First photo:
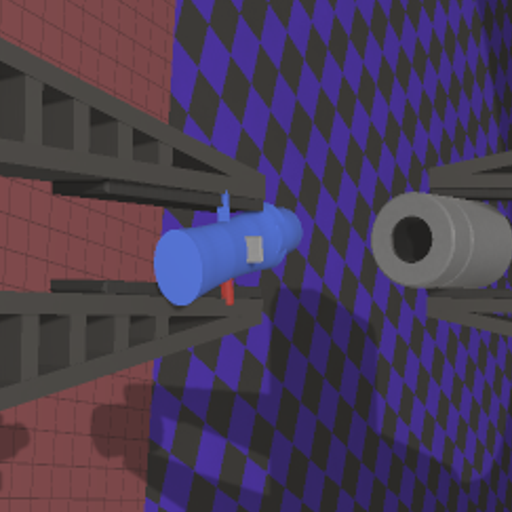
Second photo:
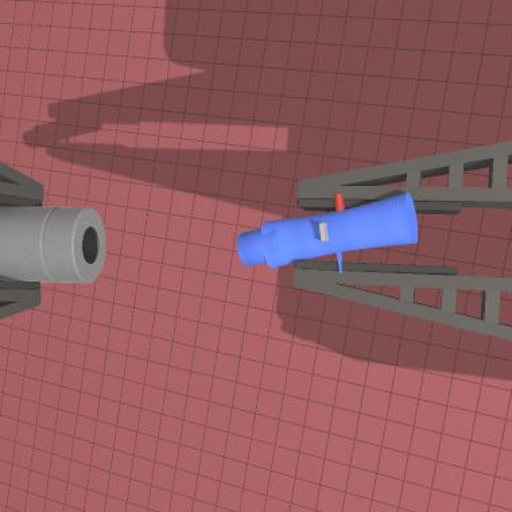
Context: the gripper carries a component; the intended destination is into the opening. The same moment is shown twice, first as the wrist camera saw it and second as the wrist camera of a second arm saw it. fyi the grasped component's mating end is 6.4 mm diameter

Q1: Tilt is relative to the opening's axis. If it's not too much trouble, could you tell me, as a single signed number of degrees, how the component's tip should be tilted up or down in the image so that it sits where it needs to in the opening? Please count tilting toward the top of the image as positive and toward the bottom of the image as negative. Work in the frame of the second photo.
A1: +11°

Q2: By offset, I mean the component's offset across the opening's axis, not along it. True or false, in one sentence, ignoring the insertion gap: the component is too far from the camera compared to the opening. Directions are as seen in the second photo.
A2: True, it is too far from the camera.

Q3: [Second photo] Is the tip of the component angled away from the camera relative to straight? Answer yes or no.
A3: yes
